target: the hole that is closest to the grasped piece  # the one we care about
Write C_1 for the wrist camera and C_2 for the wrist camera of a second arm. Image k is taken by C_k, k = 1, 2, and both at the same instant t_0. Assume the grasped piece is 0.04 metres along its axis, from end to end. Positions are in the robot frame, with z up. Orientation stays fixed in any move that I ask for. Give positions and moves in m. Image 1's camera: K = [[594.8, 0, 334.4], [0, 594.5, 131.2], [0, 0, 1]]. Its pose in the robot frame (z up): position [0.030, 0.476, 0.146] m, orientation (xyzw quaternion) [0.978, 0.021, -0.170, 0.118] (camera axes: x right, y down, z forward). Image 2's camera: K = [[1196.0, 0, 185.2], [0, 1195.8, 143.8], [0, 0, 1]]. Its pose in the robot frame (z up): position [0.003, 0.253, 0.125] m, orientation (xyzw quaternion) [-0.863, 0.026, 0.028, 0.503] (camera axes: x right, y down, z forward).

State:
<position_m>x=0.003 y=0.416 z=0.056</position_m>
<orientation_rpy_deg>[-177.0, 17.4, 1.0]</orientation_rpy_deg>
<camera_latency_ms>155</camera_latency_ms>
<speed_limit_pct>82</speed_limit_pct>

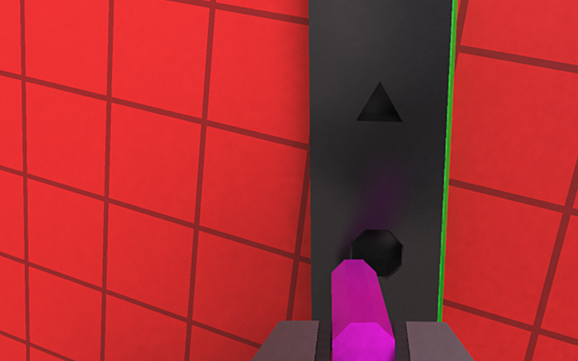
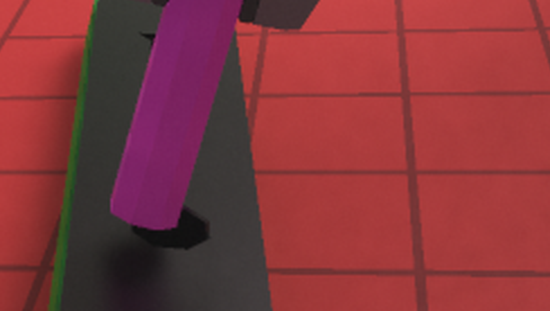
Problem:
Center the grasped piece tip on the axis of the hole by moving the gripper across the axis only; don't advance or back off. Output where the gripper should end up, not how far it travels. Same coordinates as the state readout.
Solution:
x=0.008 y=0.421 z=0.055
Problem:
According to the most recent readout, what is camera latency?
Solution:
155 ms
